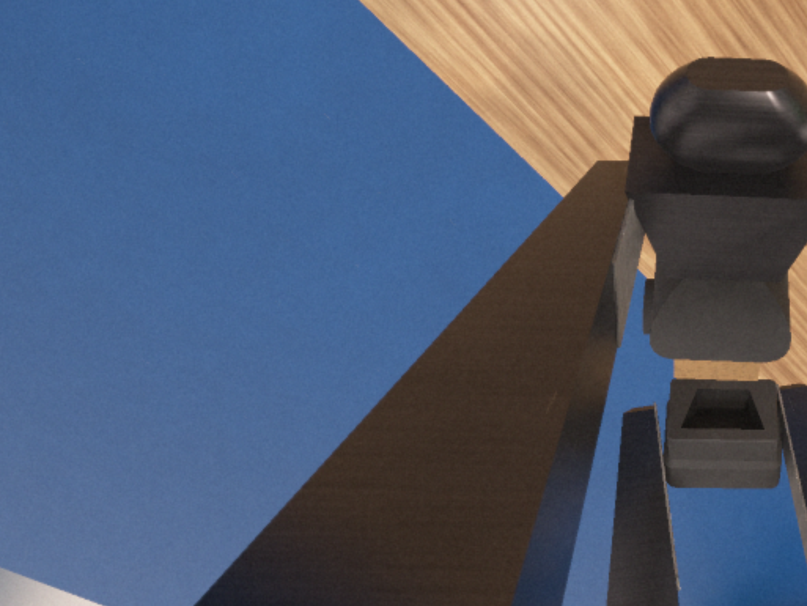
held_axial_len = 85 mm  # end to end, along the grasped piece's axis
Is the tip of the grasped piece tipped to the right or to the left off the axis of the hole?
left
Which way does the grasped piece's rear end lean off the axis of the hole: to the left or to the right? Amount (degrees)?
right, 2.6°
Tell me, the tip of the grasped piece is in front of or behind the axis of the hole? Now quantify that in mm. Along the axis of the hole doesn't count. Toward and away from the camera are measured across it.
behind, 6.3 mm
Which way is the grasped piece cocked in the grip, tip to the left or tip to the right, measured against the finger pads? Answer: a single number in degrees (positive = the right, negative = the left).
-2.6
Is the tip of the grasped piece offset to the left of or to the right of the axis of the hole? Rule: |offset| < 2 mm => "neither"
neither
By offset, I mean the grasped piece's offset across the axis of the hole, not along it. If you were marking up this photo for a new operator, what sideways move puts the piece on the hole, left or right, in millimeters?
Right, 1.5 mm
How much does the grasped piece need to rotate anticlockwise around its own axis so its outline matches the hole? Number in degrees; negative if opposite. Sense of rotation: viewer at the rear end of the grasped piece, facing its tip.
0.0
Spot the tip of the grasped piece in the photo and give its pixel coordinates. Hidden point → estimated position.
(716, 361)
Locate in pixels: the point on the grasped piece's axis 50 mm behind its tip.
(726, 220)
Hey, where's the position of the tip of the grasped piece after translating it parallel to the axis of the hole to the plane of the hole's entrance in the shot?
(716, 385)
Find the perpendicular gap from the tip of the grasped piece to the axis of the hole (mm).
6.5 mm
